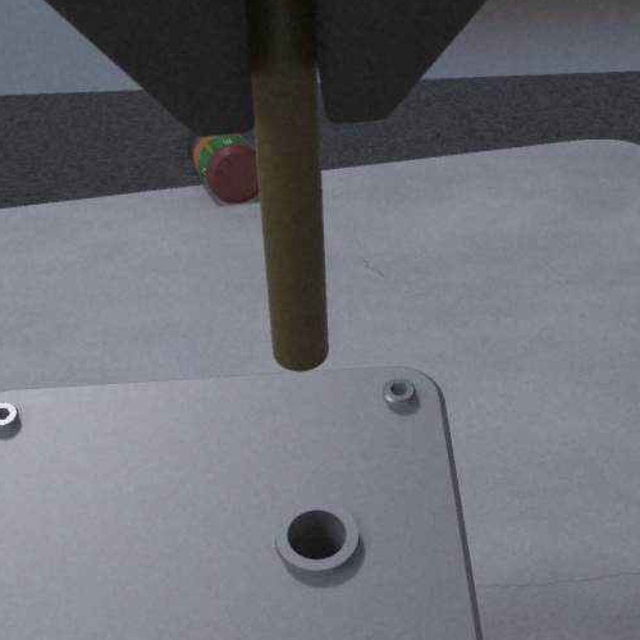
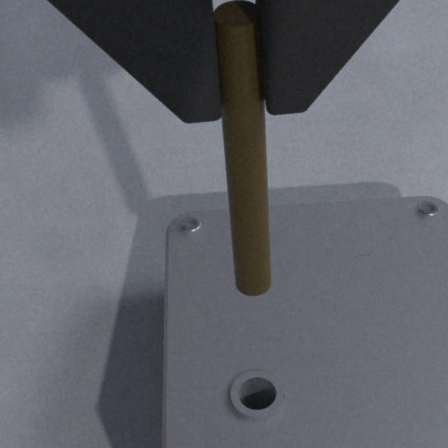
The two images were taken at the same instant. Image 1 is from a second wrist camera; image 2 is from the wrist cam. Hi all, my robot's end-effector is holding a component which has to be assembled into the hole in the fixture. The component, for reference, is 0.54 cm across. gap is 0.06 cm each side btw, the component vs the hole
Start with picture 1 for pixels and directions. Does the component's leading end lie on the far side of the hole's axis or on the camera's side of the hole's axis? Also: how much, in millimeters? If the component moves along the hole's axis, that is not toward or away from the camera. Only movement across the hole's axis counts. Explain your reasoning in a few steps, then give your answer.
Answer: Picture 1: tip at (300, 350), hole at (316, 534)
Picture 2: tip at (253, 281), hole at (257, 393)
Let g be the gap along the axis, d the offset away from picture 1's camera, and s the offset to the right in picture 1
s ≈ -0.5 mm
In picture 1 it looks 17.5 mm out along the axis: 0.57 g + 0.82 d = 17.5
In picture 2 it looks 16.2 mm out along the axis: 0.55 g - 0.83 d + 0.01 s = 16.2
Solving: g = 30.1 mm, d = 0.4 mm
Final answer: 0.4 mm to the far side
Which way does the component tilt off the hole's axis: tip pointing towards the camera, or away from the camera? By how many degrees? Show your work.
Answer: If it were straight, the component would be seen about 42° from end-on
It's seen about 42° from end-on
Its rear end leans 42 - 42 = 0°
Final answer: 0°
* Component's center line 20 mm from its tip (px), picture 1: (291, 196)
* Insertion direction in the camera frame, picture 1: [0.08, 0.70, 0.71]
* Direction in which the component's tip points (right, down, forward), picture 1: [0.08, 0.70, 0.71]
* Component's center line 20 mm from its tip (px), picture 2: (247, 184)
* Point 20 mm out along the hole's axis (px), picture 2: (252, 321)
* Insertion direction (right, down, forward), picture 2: [0.08, 0.70, 0.71]
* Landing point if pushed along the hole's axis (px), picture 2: (260, 395)
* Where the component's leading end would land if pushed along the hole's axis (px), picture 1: (311, 530)
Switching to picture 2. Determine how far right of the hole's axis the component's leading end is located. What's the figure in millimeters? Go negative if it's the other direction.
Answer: 0.5
